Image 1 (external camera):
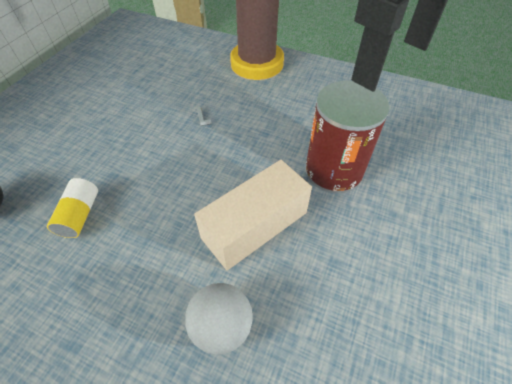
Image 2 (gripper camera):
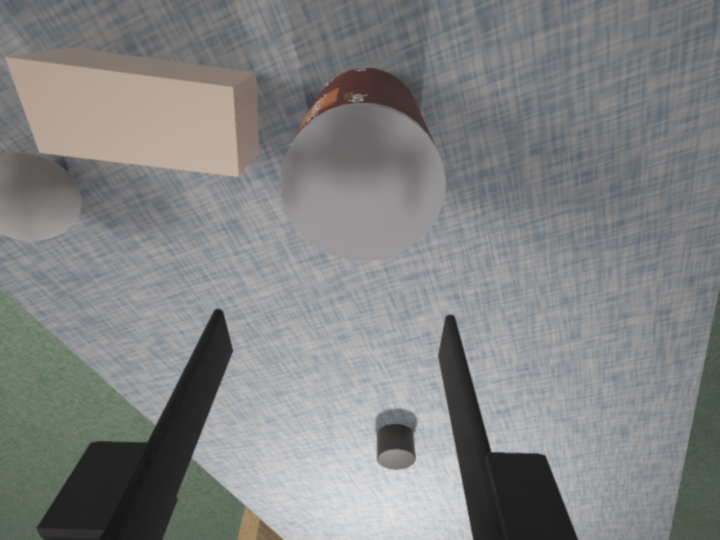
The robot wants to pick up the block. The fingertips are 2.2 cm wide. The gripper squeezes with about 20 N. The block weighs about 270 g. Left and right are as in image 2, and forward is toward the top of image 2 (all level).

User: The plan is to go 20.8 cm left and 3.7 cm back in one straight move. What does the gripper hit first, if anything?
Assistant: Nothing
